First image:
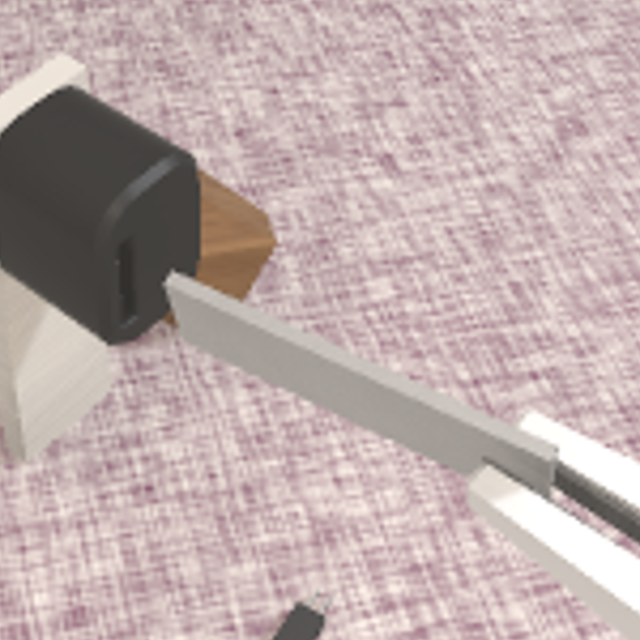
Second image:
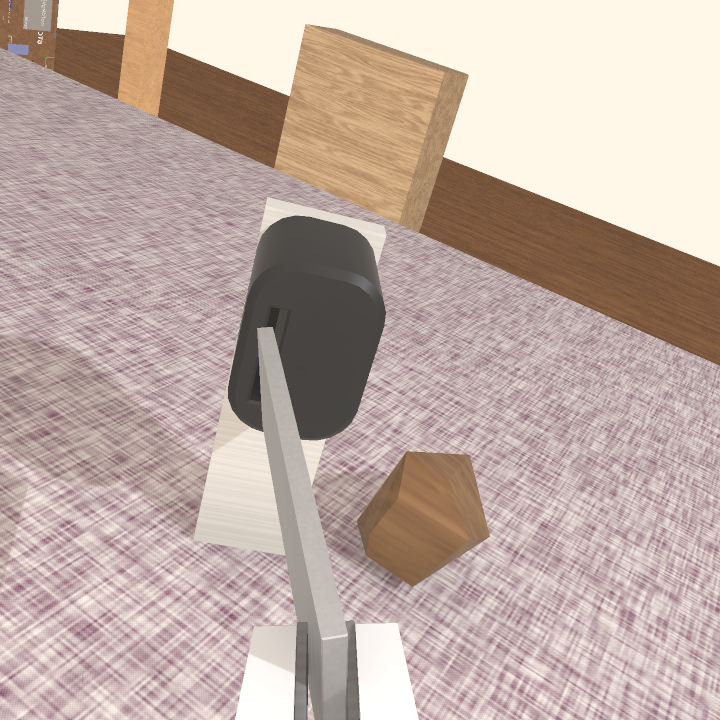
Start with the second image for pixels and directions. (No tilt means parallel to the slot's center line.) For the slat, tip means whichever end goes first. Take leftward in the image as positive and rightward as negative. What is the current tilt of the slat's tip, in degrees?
9.2°
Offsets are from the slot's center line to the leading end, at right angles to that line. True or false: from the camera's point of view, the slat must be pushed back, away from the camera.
True
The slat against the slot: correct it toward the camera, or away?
away
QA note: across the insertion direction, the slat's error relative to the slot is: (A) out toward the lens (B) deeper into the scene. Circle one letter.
A
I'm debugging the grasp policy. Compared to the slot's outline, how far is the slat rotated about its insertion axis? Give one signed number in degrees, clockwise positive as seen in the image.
-14.3°
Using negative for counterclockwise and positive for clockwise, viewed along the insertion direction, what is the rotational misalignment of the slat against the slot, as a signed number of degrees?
-14.3°
